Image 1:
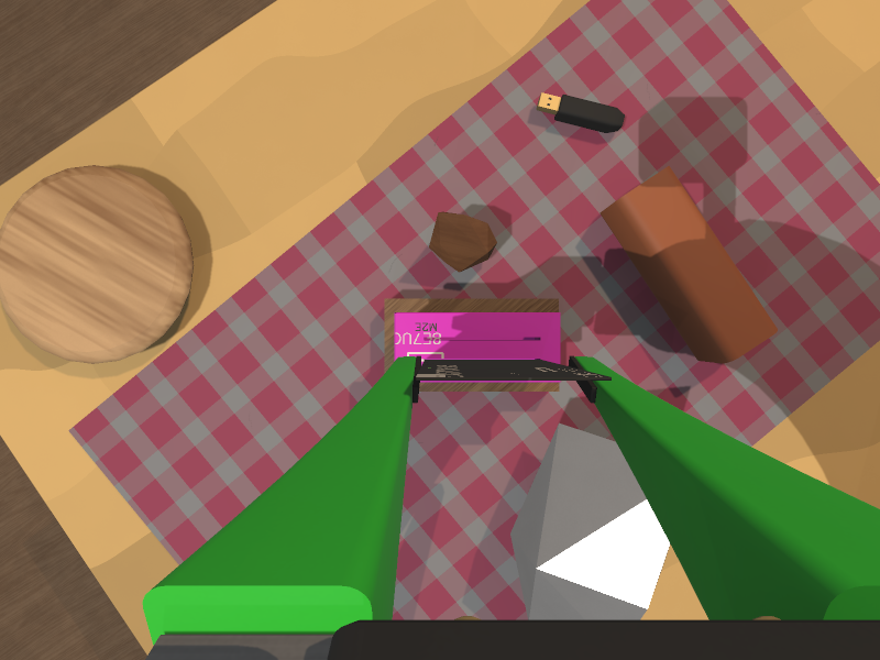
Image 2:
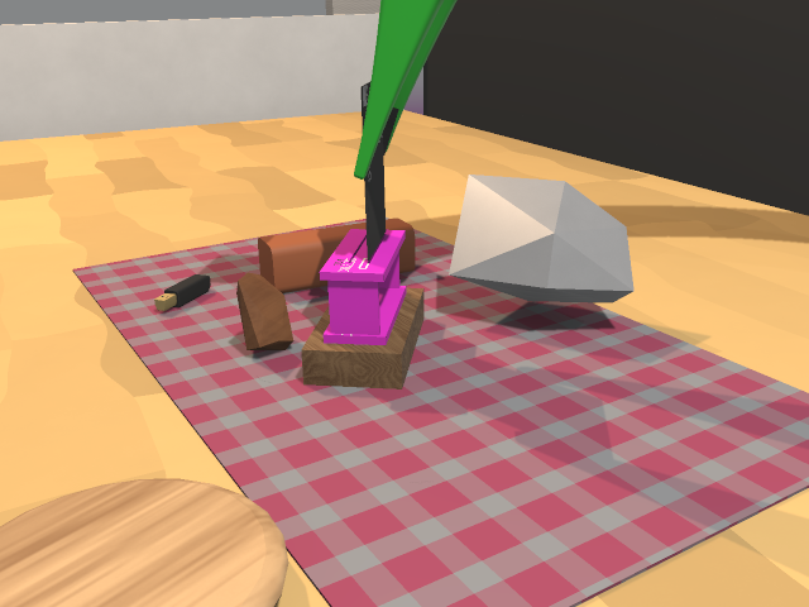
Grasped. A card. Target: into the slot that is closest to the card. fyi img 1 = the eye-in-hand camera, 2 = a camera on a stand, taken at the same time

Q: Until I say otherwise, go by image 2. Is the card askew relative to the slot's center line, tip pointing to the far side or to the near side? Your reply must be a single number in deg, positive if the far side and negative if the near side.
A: 0
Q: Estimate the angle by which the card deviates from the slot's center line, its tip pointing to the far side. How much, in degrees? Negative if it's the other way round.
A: 0
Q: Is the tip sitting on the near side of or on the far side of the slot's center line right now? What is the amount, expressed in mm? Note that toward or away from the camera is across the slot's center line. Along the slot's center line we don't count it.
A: 0.0 mm
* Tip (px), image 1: (482, 360)
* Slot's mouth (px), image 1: (482, 360)
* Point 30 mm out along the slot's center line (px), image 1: (489, 364)
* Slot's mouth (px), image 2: (377, 248)
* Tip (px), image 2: (377, 245)
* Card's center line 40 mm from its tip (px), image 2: (374, 171)
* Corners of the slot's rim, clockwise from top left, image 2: (383, 234), (386, 234), (369, 263), (367, 263)
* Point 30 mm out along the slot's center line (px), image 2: (375, 193)
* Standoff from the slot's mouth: 1.4 mm
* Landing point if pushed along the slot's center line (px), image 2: (377, 247)
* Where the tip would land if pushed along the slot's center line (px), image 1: (482, 360)
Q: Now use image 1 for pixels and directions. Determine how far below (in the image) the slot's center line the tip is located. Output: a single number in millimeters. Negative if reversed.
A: 0.1
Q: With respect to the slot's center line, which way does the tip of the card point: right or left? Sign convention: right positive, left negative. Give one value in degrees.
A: 0
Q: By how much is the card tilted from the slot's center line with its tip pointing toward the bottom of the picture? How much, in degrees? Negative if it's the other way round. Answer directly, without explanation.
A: 0
